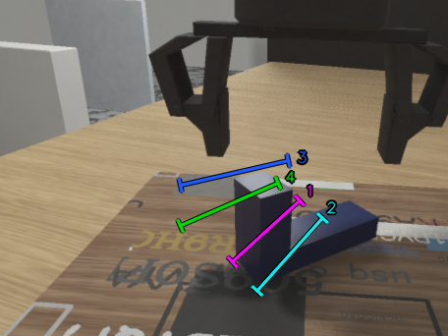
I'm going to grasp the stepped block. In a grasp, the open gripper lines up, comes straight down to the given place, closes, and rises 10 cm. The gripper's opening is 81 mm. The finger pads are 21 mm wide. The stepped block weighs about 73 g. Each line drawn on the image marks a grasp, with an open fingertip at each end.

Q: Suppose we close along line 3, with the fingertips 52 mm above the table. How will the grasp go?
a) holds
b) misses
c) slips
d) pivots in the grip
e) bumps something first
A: b
